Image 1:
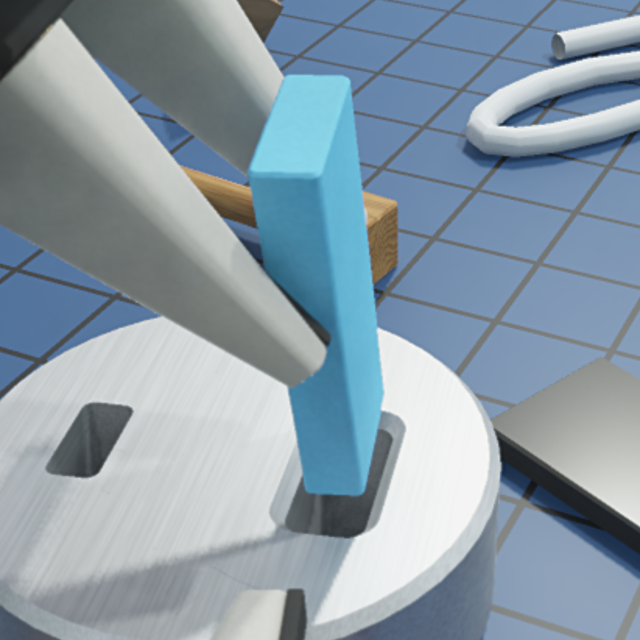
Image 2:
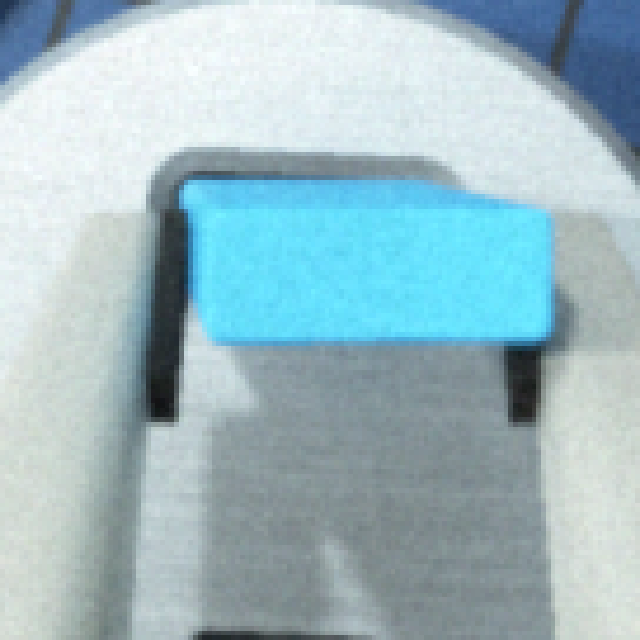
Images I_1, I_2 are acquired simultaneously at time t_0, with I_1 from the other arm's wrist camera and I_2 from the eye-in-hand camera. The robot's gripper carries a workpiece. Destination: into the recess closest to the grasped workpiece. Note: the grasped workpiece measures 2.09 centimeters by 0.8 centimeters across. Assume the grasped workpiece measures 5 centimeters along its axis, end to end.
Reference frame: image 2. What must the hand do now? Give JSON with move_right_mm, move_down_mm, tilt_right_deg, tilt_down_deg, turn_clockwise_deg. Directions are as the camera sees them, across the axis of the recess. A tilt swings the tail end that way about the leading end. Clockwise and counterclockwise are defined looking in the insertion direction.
{"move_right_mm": 0.0, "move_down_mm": 1.0, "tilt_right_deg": -6, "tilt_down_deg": -3, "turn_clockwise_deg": 3}

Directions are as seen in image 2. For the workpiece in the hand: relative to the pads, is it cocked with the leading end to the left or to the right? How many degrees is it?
6 degrees left
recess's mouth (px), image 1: (340, 467)
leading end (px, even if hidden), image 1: (346, 441)
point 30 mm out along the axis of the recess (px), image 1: (331, 285)
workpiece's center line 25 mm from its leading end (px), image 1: (326, 298)
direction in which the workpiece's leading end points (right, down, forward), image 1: [0.03, 0.70, 0.71]
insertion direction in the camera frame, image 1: [-0.03, 0.77, 0.64]
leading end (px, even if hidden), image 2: (306, 229)
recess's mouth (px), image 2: (307, 241)
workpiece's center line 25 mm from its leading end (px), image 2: (337, 248)
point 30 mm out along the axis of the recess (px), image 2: (299, 245)
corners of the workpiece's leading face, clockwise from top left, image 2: (186, 185), (425, 185), (424, 271), (186, 272)
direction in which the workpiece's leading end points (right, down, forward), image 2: [-0.11, 0.05, 0.99]
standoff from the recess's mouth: 4.9 mm
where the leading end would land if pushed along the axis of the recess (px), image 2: (307, 228)
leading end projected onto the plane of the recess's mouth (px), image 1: (347, 468)

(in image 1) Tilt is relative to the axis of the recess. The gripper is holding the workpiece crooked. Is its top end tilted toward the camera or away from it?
toward

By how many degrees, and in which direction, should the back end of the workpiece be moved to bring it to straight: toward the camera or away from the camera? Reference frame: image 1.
5°, away from the camera
